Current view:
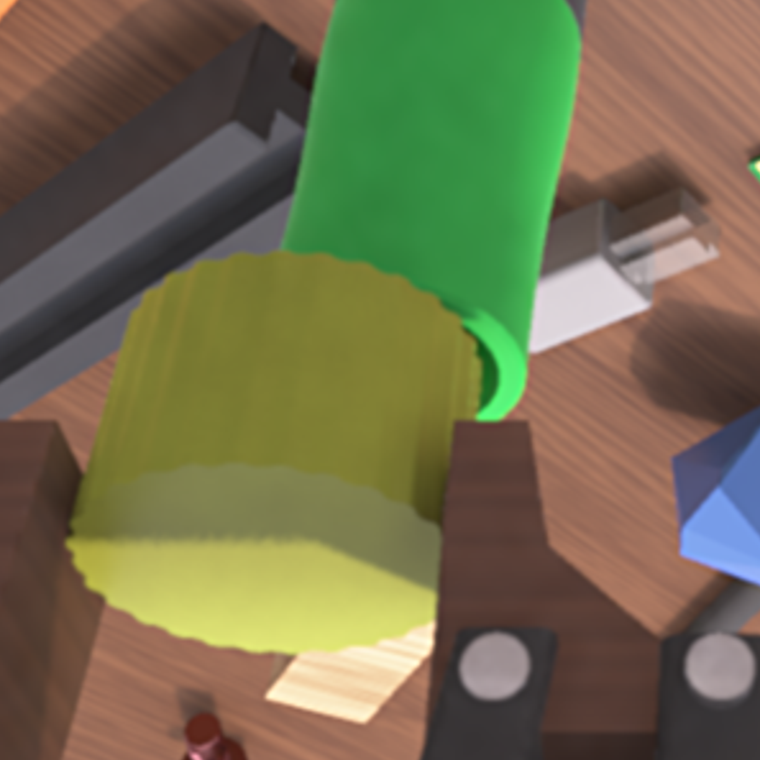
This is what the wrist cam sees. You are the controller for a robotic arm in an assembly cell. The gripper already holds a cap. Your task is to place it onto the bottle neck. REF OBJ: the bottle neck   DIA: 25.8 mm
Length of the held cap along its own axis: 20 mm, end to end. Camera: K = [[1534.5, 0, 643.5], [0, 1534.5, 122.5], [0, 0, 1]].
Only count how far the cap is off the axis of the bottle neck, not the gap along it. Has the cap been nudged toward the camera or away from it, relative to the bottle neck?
Toward it
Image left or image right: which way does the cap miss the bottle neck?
Image left
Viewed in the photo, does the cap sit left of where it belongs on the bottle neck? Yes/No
Yes
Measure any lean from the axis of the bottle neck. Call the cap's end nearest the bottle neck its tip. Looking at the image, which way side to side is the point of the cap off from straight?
Left
